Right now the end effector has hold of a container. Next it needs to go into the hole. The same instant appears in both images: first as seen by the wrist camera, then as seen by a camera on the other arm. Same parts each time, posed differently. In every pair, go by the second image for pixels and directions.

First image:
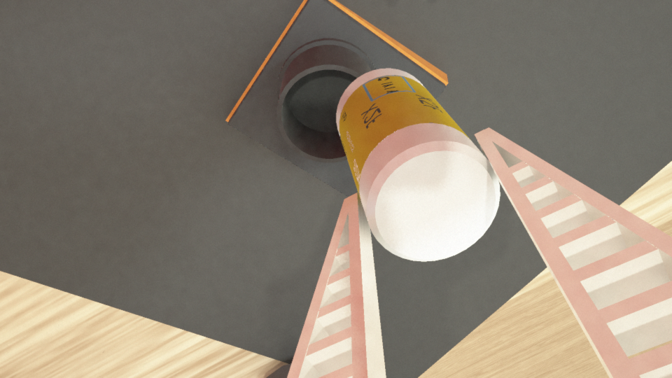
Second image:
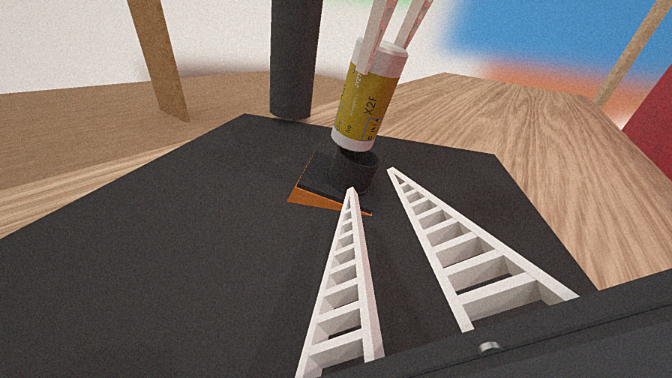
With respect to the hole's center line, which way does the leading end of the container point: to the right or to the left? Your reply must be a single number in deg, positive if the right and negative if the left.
3

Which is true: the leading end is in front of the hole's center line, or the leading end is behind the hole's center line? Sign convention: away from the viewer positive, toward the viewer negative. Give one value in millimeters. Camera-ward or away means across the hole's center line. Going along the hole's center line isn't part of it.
-19.3

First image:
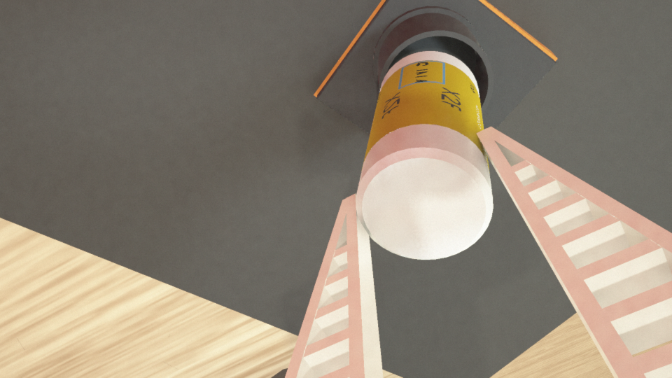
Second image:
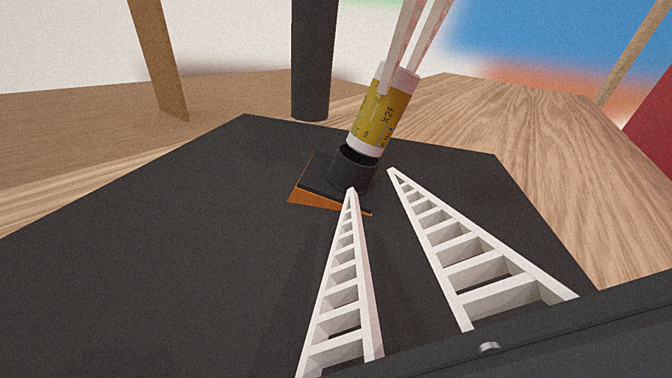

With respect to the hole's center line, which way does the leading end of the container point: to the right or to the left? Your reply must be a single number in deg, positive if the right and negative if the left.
-2

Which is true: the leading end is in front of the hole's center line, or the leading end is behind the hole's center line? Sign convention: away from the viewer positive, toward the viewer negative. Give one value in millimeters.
3.3

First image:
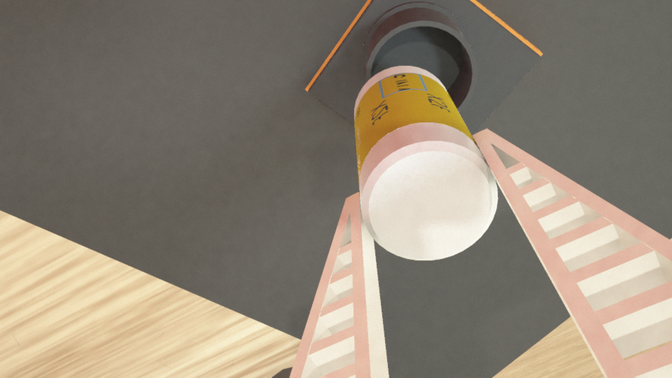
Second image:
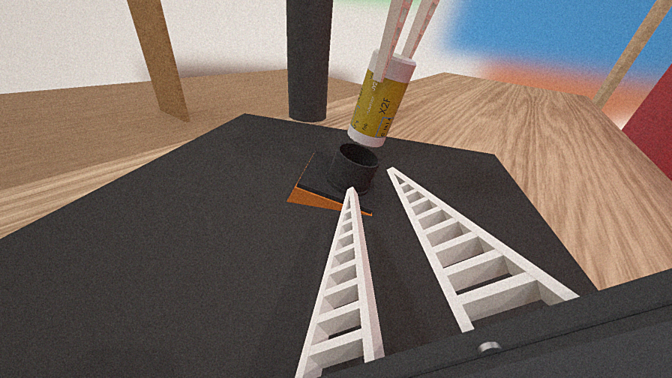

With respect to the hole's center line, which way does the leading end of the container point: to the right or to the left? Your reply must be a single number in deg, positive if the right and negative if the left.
3

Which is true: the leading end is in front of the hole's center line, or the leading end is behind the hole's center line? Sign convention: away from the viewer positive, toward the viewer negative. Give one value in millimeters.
12.9
